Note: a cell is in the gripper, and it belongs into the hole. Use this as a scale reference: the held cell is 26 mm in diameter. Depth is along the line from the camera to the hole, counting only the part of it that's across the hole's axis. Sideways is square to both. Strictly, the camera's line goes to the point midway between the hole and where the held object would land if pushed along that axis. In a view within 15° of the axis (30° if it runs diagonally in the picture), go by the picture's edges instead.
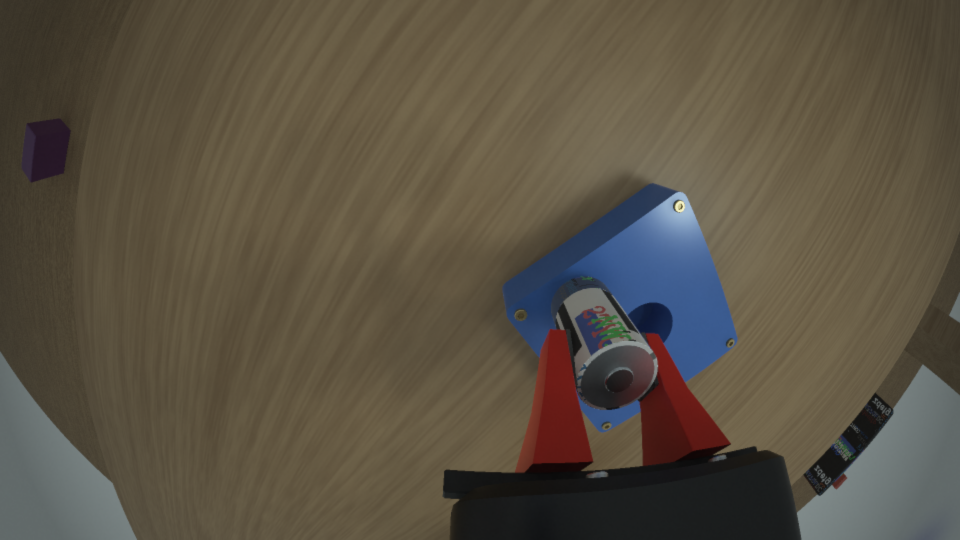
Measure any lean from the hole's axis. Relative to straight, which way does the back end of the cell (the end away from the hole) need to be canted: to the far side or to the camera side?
Far side

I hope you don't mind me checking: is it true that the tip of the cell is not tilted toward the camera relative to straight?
Yes

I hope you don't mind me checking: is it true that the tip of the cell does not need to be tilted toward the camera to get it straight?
No

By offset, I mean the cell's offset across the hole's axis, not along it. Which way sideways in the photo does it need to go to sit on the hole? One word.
right

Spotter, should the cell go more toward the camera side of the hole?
No

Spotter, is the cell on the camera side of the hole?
Yes

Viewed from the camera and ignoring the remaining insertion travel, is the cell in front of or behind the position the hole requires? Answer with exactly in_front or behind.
in_front
